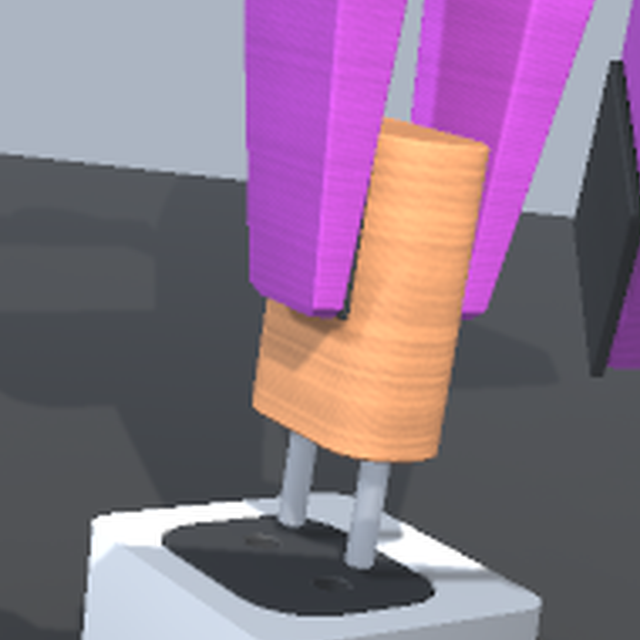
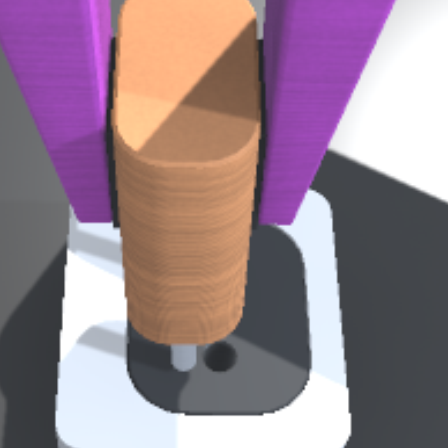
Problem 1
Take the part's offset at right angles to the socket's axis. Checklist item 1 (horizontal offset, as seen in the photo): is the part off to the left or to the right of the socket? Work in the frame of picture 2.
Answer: Left
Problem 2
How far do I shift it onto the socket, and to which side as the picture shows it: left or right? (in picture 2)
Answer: 6.1 mm to the right
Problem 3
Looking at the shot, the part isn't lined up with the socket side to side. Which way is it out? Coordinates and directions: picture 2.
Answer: Left
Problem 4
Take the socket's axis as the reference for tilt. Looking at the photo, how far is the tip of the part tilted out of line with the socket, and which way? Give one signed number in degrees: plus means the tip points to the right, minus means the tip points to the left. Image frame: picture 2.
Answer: 2°
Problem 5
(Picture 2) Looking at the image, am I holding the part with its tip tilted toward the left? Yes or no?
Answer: No
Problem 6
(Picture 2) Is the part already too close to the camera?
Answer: Yes
